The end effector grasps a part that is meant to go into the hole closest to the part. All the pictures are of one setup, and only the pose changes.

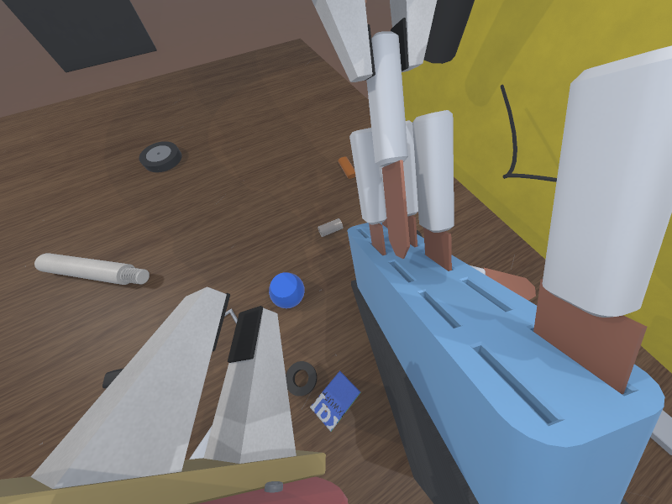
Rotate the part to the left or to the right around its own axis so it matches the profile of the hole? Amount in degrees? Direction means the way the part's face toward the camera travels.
0.0°
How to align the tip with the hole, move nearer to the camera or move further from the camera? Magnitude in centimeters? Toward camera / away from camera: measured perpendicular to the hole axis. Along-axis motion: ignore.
further, 0.02 cm
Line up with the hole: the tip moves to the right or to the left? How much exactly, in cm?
left, 0.01 cm
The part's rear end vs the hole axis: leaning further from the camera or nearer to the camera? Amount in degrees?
further, 11.9°
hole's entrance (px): (401, 269)
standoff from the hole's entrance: 0.83 cm

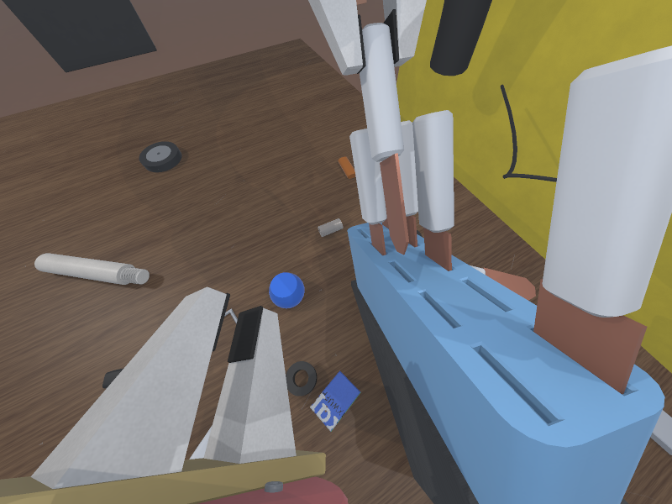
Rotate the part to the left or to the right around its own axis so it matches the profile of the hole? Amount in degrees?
right, 2.9°
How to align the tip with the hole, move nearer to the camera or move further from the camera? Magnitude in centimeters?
further, 0.20 cm
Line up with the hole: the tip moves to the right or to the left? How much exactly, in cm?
left, 0.07 cm
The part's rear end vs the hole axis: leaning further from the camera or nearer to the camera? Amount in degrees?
further, 11.8°
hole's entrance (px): (401, 269)
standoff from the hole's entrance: 1.16 cm

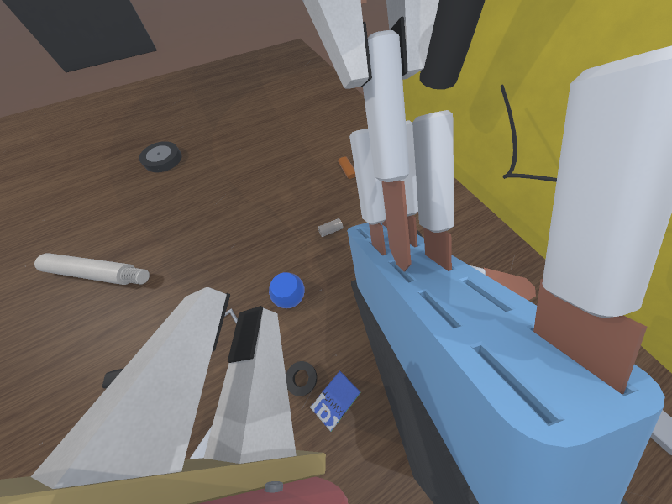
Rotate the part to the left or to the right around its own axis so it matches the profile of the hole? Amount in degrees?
0.0°
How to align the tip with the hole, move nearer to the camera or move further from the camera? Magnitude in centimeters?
0.00 cm
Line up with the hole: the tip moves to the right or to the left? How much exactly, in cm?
0.00 cm
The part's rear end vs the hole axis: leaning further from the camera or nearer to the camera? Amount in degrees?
0.0°
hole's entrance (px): (401, 269)
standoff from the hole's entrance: 0.13 cm

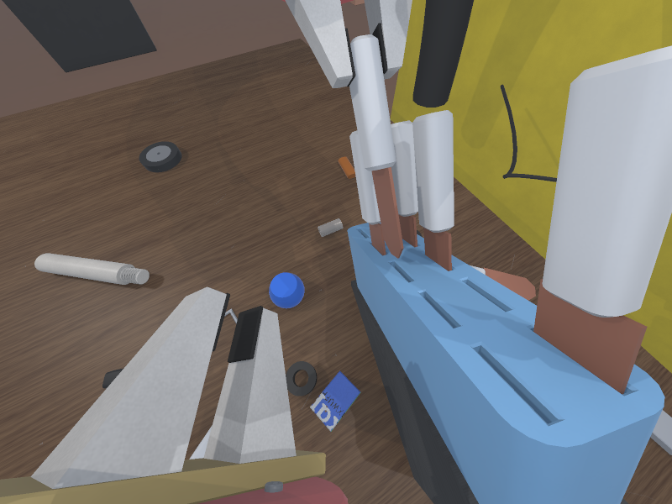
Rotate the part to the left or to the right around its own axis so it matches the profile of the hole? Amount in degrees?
left, 0.9°
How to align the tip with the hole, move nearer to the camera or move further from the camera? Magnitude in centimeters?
nearer, 0.64 cm
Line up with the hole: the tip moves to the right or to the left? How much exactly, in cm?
right, 0.25 cm
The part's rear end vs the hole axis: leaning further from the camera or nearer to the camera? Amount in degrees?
further, 4.8°
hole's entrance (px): (401, 269)
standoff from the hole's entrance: 0.61 cm

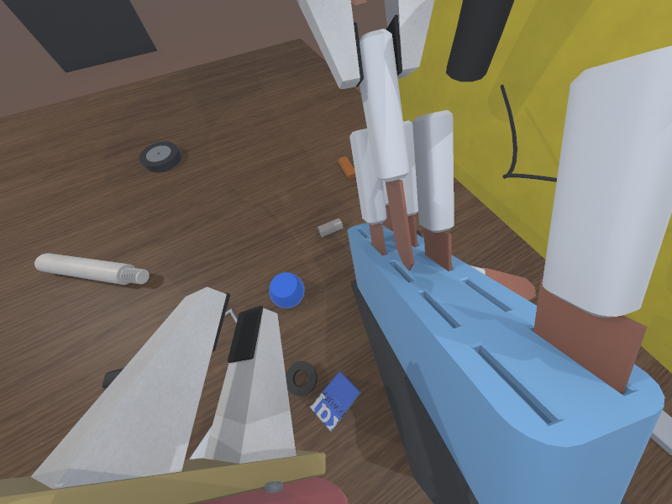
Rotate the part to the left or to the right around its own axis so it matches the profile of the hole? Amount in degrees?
right, 6.1°
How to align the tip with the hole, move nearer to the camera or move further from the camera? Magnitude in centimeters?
further, 0.02 cm
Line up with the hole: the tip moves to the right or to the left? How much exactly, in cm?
left, 0.30 cm
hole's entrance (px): (401, 269)
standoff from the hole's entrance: 0.18 cm

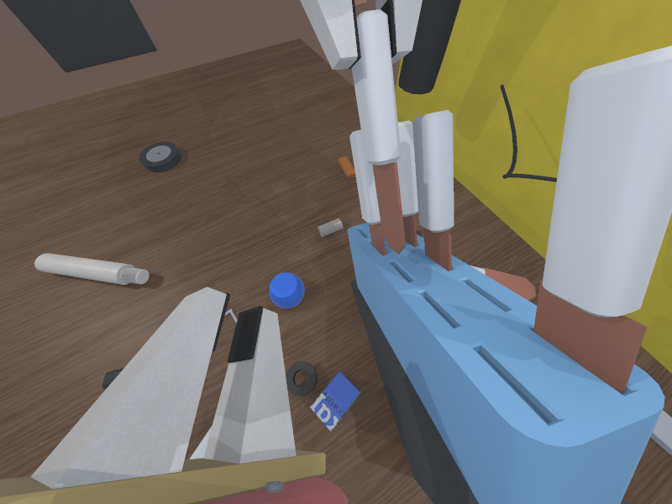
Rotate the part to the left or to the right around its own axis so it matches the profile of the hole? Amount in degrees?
left, 4.5°
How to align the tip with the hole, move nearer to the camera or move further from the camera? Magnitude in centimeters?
nearer, 0.62 cm
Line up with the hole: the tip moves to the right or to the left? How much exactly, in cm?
right, 0.24 cm
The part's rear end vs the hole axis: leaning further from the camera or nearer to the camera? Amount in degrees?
nearer, 2.3°
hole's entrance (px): (401, 269)
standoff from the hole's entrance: 0.94 cm

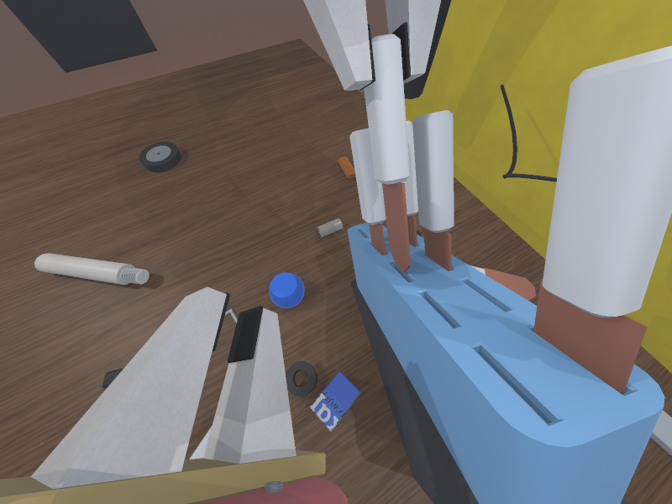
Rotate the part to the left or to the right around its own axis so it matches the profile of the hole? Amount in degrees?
0.0°
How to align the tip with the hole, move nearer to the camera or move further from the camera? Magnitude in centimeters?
nearer, 0.06 cm
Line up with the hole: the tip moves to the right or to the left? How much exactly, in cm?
right, 0.02 cm
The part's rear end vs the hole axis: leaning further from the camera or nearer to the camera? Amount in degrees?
further, 0.2°
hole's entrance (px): (401, 269)
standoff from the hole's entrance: 0.02 cm

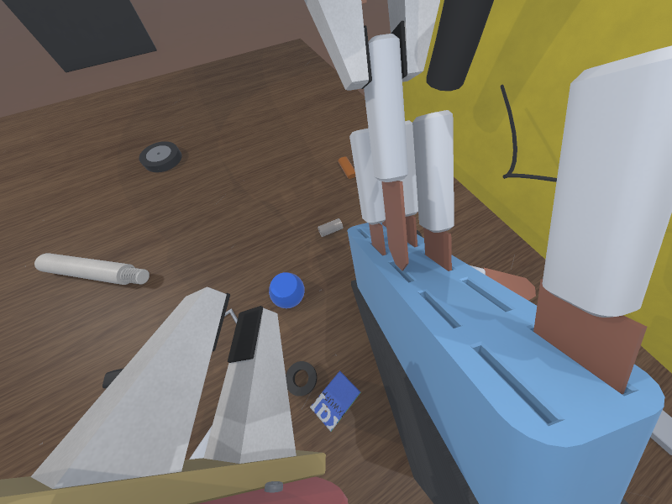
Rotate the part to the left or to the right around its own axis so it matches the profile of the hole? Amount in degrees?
right, 1.4°
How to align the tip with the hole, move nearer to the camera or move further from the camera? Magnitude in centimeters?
nearer, 0.19 cm
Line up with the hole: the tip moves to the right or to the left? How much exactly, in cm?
right, 0.09 cm
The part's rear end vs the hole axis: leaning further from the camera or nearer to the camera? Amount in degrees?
further, 0.4°
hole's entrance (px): (401, 269)
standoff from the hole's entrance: 0.09 cm
